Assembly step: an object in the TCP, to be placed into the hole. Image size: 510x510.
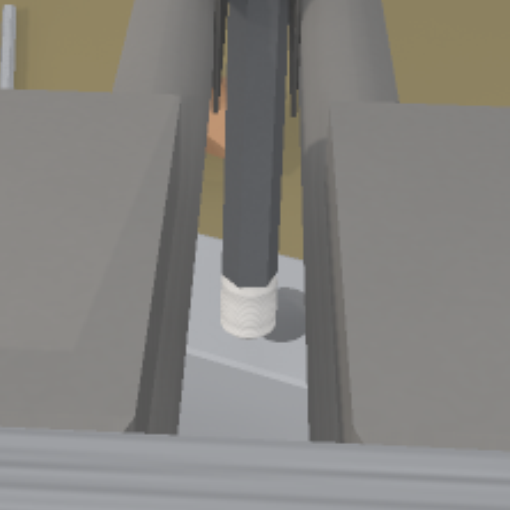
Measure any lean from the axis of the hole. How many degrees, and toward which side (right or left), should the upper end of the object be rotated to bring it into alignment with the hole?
11° to the left

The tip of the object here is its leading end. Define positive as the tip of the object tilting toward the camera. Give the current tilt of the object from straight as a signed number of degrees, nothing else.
18

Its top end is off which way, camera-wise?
Away from the camera.

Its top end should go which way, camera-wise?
Toward the camera.

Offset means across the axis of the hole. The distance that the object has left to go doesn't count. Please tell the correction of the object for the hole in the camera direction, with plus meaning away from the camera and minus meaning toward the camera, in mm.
+5.9 mm

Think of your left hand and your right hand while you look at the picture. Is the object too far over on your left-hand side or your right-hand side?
It's too far over on the left-hand side.

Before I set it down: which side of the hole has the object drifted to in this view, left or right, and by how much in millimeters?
Left, 5.0 millimeters
